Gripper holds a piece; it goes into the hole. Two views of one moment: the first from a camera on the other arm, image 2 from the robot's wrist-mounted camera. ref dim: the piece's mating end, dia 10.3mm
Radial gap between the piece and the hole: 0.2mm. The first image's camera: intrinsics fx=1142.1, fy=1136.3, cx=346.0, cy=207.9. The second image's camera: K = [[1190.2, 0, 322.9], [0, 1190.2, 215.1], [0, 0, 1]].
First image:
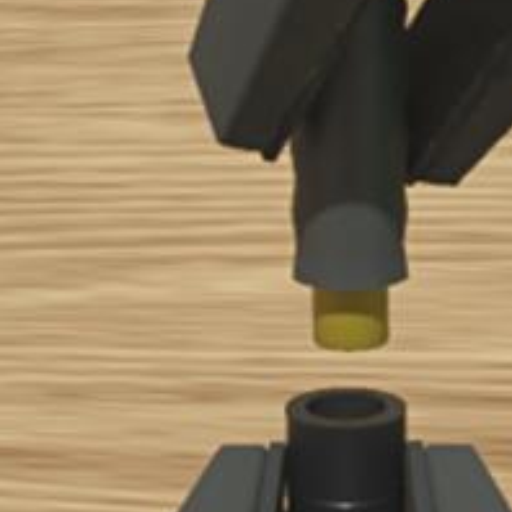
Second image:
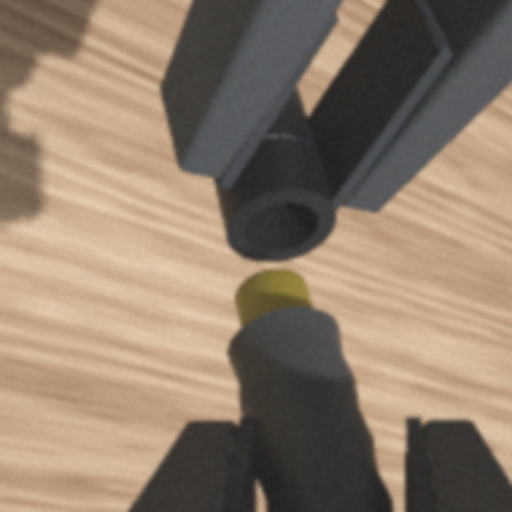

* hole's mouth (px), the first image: (346, 406)
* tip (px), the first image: (351, 340)
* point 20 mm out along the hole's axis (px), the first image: (345, 255)
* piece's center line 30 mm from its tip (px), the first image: (348, 116)
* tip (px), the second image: (269, 290)
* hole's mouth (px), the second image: (281, 227)
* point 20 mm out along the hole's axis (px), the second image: (312, 345)
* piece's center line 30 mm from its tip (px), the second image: (321, 481)
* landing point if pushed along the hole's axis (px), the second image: (260, 249)
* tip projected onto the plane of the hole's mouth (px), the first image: (351, 393)
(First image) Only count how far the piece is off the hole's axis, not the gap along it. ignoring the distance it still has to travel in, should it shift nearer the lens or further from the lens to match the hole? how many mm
nearer the lens, 5 mm
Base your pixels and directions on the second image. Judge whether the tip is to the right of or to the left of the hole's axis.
left
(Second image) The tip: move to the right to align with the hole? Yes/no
yes
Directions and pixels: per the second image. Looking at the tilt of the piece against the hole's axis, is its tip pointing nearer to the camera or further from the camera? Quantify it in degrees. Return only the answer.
further, 1°
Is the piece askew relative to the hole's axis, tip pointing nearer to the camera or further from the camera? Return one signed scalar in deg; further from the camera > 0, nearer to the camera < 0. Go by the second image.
1
